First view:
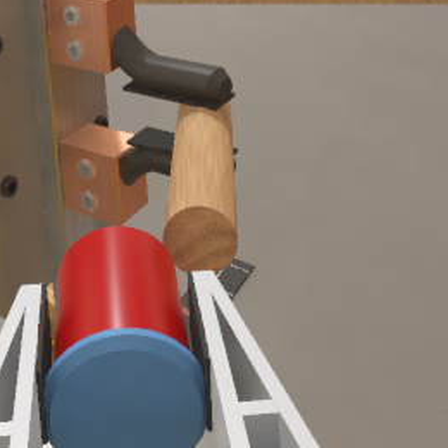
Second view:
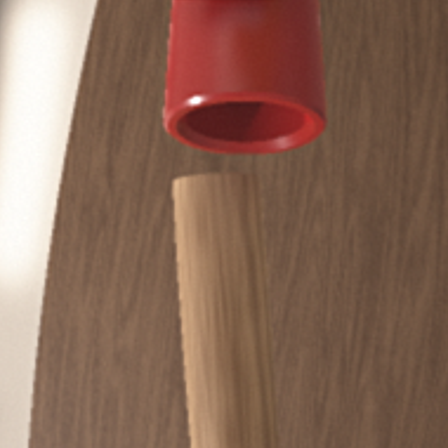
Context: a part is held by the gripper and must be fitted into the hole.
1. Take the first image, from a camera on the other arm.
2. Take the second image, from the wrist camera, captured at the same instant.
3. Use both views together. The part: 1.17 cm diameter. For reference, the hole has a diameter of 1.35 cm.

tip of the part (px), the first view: (200, 241)
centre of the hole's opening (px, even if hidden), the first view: (117, 277)
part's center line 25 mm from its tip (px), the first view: (202, 171)
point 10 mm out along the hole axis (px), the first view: (114, 240)
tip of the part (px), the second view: (216, 179)
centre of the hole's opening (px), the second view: (245, 129)
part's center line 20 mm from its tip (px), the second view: (226, 330)
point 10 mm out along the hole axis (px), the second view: (245, 217)
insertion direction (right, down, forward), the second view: [0.01, -0.93, 0.37]
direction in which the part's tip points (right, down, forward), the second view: [-0.07, -0.97, 0.23]
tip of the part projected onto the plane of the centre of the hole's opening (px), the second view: (217, 166)
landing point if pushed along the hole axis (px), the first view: (201, 248)

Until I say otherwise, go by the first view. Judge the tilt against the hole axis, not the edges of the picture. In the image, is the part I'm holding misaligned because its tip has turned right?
No

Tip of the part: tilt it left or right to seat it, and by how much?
Right by 8°

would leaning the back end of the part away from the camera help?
no

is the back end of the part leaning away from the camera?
yes

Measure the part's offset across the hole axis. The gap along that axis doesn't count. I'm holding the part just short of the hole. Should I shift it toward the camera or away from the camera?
I should shift it away from the camera.

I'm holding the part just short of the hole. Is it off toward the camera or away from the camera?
It's off toward the camera.

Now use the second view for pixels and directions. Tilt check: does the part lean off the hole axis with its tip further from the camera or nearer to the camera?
nearer
